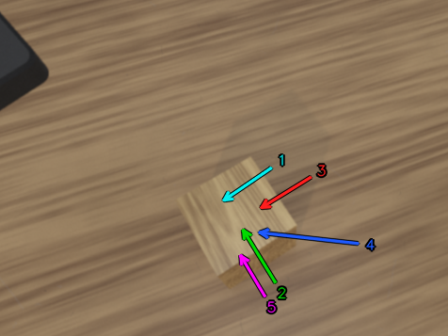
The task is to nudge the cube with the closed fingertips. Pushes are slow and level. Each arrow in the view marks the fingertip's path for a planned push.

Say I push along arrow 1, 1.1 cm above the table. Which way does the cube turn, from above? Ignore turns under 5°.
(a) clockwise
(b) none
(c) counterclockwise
c
